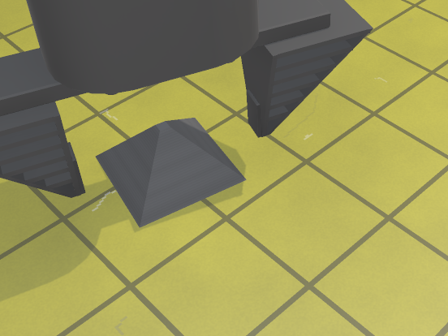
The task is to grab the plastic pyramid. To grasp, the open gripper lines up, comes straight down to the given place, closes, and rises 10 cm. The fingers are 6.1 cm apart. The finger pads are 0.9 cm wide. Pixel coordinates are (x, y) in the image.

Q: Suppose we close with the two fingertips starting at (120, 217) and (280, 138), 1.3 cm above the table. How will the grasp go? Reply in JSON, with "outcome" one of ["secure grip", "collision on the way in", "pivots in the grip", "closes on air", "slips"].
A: {"outcome": "closes on air"}
